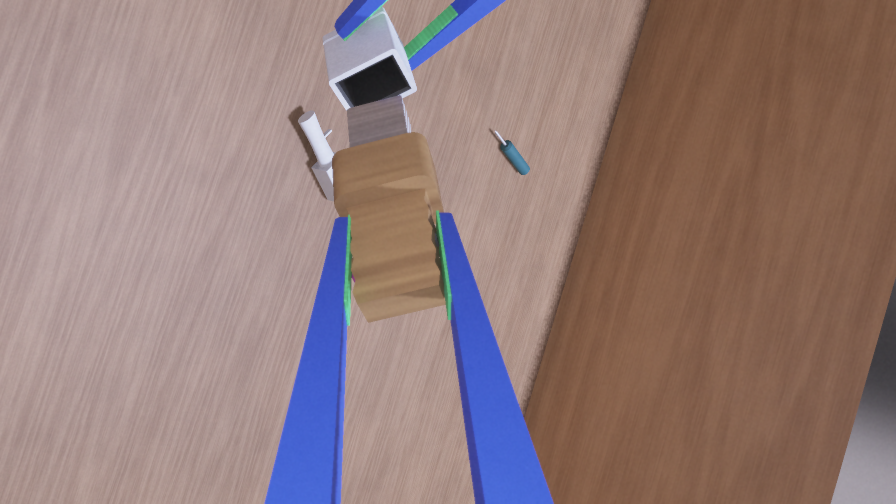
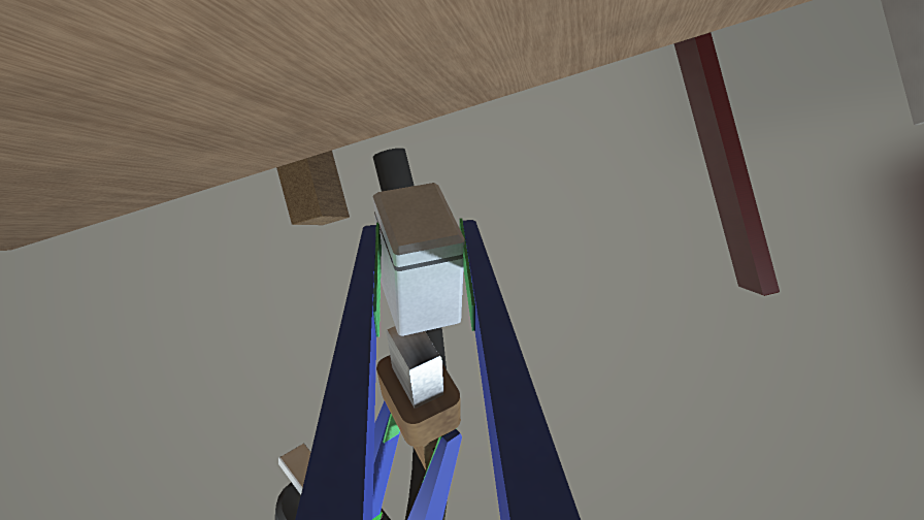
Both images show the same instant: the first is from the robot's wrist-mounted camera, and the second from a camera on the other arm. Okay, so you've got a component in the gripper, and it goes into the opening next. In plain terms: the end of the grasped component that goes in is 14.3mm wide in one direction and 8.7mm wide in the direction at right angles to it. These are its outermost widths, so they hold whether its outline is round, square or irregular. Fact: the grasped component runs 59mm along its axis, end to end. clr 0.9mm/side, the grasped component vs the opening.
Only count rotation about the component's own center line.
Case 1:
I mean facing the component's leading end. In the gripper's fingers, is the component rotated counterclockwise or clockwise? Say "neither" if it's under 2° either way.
Clockwise
